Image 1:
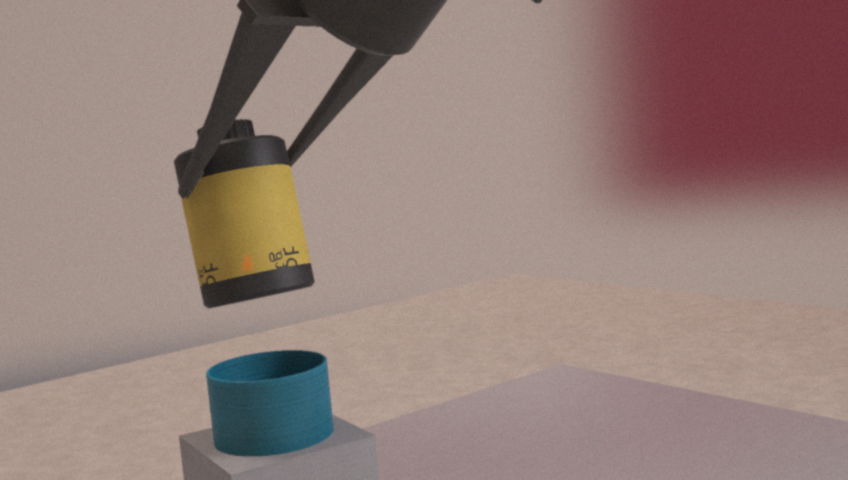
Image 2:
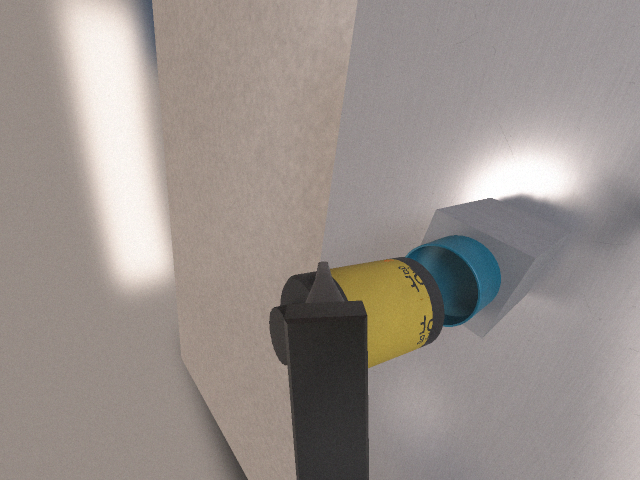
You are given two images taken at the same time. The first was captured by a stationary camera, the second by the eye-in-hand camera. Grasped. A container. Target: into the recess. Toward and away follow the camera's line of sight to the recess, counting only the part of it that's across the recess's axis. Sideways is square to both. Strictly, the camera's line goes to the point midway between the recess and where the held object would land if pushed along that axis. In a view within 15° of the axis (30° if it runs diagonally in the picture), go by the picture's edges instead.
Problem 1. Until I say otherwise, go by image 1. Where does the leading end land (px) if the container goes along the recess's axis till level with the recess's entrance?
(267,364)
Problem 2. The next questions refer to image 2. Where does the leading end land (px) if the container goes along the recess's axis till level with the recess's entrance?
(435,285)
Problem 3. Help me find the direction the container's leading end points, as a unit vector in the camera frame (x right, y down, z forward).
[0.86, -0.10, 0.50]
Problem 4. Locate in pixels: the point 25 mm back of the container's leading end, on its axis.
(380,308)
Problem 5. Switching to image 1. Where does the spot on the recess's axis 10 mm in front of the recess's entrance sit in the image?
(265,346)
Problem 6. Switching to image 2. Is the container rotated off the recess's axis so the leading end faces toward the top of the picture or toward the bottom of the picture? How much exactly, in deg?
10° down
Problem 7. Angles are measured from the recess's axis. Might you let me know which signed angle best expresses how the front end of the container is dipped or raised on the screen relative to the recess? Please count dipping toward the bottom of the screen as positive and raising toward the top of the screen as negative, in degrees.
+10°
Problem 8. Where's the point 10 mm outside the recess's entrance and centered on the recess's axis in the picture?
(428,289)
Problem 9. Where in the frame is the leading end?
(408,300)
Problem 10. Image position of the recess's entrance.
(435,285)
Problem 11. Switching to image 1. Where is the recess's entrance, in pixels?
(267,364)
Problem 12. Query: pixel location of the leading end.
(260,297)
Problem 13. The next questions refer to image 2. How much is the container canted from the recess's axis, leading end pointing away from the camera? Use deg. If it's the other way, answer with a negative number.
-7
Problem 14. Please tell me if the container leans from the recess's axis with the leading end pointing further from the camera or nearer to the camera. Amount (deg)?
7° nearer
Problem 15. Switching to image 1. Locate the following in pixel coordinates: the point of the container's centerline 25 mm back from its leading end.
(251,251)
